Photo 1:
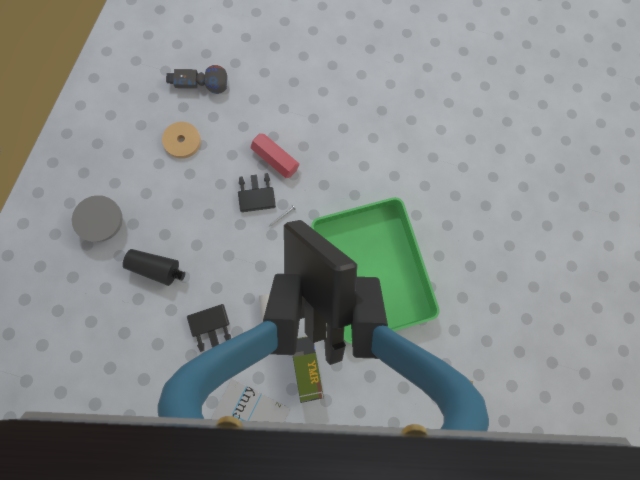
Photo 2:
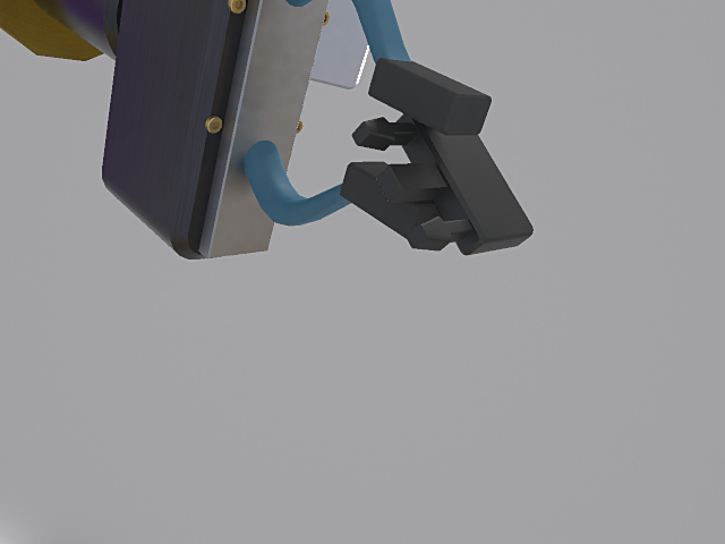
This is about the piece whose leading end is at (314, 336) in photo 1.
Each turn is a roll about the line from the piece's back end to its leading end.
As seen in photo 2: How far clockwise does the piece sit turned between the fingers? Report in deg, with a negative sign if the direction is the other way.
30.3

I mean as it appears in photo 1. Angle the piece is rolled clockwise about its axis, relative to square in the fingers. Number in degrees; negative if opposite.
-30.3

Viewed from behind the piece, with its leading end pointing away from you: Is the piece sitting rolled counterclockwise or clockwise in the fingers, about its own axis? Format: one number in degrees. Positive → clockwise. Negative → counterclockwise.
-30.3

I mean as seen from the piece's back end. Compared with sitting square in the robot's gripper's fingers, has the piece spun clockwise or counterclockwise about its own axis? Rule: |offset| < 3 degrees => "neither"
counterclockwise
